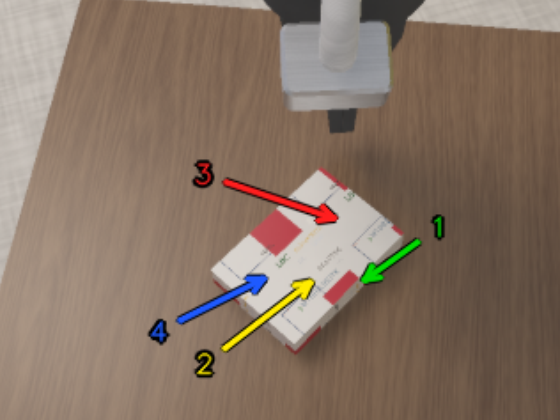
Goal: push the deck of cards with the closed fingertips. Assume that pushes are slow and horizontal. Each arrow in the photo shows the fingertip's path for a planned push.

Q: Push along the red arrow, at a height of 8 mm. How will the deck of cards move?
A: It slides, and turns clockwise by about 35° (seen from above).
